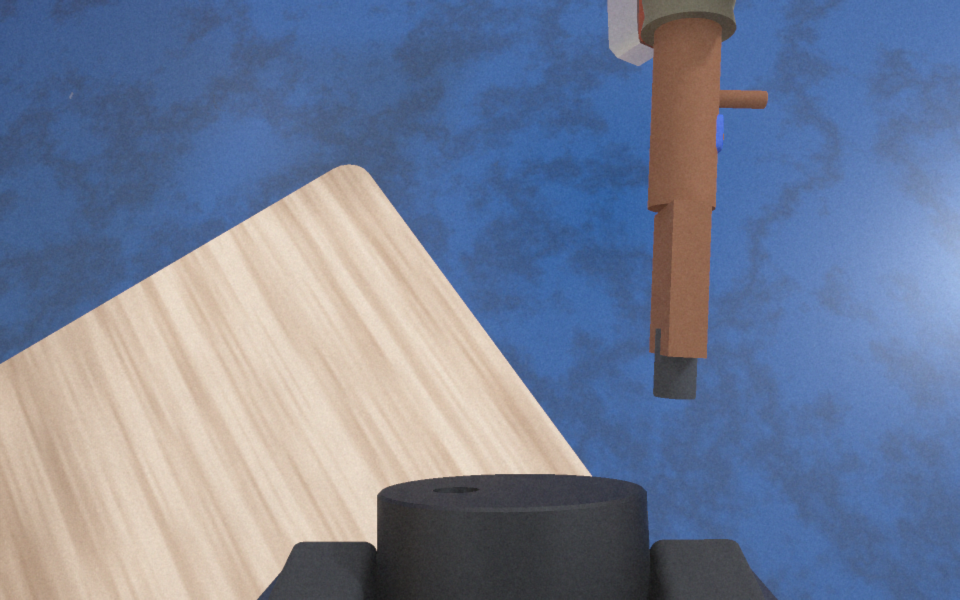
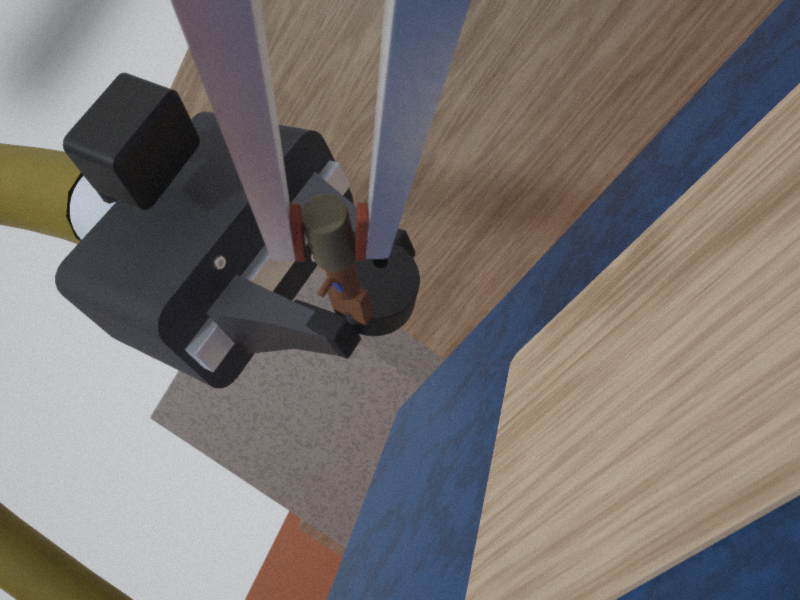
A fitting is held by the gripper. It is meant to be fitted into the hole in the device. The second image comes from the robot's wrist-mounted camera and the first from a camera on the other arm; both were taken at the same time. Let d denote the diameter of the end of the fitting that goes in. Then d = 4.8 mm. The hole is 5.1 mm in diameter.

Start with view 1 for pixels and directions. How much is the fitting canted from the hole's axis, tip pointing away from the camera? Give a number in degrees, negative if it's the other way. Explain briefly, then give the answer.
If it were straight, the fitting would be seen about 90° from end-on
It's seen about 85° from end-on
Its rear end leans 90 - 85 = 5° toward the camera, so its tip points away from the camera
Answer: +5
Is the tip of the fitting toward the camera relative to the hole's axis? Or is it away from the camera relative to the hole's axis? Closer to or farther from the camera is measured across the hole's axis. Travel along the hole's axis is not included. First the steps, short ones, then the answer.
View 1: tip at (674, 397), hole at (456, 490)
View 2: tip at (354, 317), hole at (380, 261)
Let g be the gap along the axis, d the offset away from view 1's camera, and s the offset to the right in view 1
s ≈ 24.8 mm
In view 1 it looks 9.8 mm out along the axis: 0.99 g + 0.12 d - 0.02 s = 9.8
In view 2 it looks -5.8 mm across the axis (right is positive): 0.89 d - 0.46 s = -5.8
Solving: g = 9.6 mm, d = 6.3 mm
Answer: Away
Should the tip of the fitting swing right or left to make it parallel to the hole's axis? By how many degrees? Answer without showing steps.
Right, 4°
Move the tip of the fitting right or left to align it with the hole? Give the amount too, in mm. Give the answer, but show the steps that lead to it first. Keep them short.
Tip at (674, 397), hole at (456, 490)
Gap along the axis ≈ 9.6 mm
Pushed straight in, it lands at (679, 482)
Its miss has a component of 223.4 px right
Scale that way ≈ 9.0 px/mm
Offset = 223.4 / 9.0 = 24.8 mm
Answer: Left, 24.8 mm
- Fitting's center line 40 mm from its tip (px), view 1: (686, 59)
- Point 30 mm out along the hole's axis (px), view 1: (452, 223)
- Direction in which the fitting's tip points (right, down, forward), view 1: [-0.05, 1.00, -0.04]
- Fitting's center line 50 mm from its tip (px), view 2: (331, 238)
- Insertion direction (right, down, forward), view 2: [-0.08, 0.40, 0.91]
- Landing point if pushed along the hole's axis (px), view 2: (354, 328)
